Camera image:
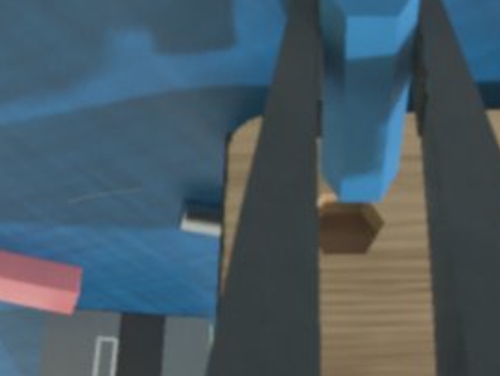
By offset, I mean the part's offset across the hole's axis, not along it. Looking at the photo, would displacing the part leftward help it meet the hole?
Yes
